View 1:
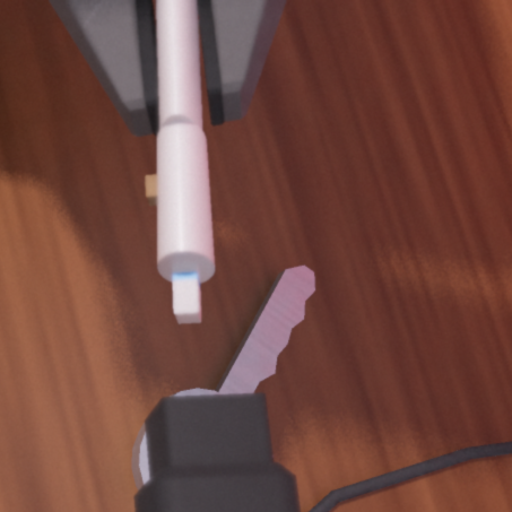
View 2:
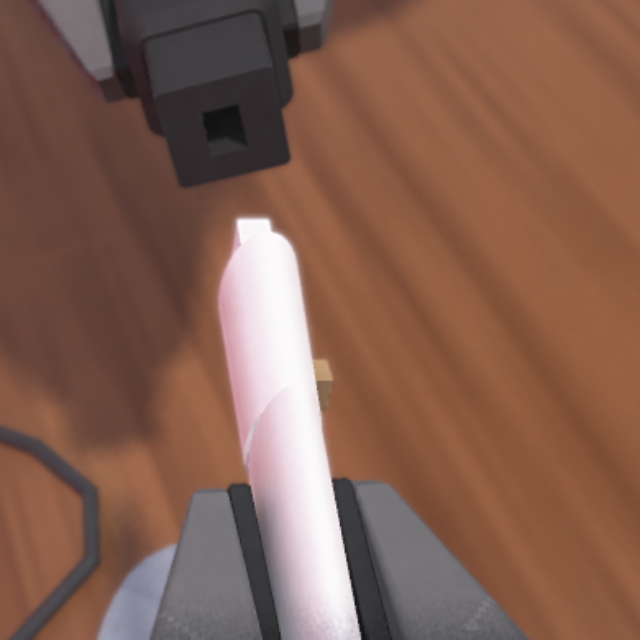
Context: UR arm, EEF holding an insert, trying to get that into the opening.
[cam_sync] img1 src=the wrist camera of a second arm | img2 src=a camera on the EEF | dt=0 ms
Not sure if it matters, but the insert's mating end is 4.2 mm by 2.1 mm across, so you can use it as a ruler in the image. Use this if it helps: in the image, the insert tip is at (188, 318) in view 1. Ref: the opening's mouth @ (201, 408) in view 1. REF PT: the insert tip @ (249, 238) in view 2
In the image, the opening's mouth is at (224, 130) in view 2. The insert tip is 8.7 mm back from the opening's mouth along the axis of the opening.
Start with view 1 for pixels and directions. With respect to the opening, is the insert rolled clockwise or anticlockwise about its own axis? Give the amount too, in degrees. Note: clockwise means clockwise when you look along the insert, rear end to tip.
15° clockwise
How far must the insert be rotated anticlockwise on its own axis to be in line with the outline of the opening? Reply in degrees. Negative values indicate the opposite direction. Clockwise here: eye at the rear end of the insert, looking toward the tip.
15
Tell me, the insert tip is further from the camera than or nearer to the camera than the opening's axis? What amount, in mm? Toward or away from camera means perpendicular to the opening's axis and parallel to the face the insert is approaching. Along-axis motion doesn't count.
1.8 mm further
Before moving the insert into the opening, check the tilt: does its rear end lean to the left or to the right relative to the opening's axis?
right
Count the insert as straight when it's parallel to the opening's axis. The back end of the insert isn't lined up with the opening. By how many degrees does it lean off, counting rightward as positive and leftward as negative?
+4°
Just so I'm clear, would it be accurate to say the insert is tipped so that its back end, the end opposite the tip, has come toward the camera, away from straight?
Yes
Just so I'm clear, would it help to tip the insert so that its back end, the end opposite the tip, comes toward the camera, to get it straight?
No
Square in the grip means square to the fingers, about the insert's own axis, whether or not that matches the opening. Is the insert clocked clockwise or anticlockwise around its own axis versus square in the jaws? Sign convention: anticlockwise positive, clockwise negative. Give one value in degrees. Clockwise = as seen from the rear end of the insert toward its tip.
0
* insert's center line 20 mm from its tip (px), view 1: (180, 113)
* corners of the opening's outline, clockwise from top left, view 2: (200, 113), (238, 103), (248, 147), (211, 156)
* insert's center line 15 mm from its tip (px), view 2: (278, 418)
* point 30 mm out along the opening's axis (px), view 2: (311, 504)
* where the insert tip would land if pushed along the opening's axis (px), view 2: (228, 147)
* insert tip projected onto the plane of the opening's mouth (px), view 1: (197, 412)
